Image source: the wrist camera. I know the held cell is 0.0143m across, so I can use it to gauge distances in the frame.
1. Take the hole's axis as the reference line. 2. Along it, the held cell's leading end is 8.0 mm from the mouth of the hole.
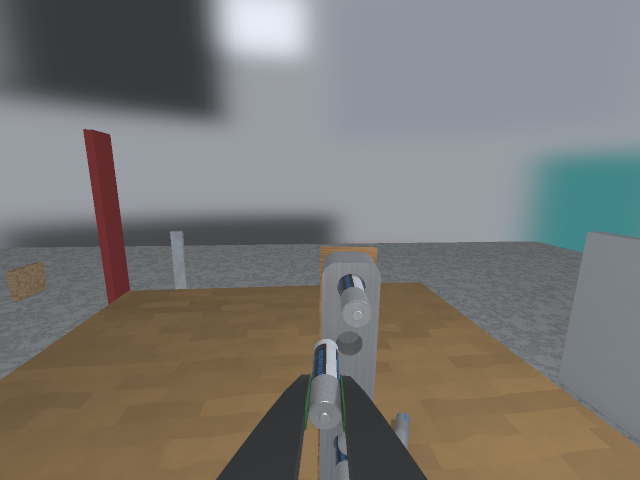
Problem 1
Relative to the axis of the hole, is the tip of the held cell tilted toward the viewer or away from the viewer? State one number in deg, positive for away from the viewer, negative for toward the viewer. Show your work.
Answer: Tip at [326, 349]
50 mm back along its center line: [325, 416]
If it were straight, that would be at [325, 416]
The difference has a component of 0.0 px away from the viewer
At about 2.01 px/mm, that's 0.0 / 2.01 = 0.0 mm
Its tail end leans asin(0.0 / 50) = 0° that way
Answer: 0

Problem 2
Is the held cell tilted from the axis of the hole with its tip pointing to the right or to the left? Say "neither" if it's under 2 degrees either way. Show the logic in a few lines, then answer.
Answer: Tip at [326, 349]
50 mm back along its center line: [325, 416]
If it were straight, that would be at [325, 416]
The difference has a component of 0.0 px to the left
At about 2.34 px/mm, that's 0.0 / 2.34 = 0.0 mm
Its tail end leans asin(0.0 / 50) = 0° that way
Answer: neither

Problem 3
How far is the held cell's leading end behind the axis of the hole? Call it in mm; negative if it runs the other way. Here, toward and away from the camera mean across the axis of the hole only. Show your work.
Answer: Tip at [326, 349], hole at [349, 343]
Gap along the axis ≈ 8.0 mm
Pushed straight in, it lands at [326, 342]
Its miss has a component of 2.4 px toward the viewer
Scale that way ≈ 1.46 px/mm
Offset = 2.4 / 1.46 = 1.6 mm
Answer: -1.6
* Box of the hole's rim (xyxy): [336, 331, 362, 355]
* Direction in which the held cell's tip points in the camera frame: [0.03, -0.20, 0.98]
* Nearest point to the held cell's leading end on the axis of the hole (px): [350, 350]
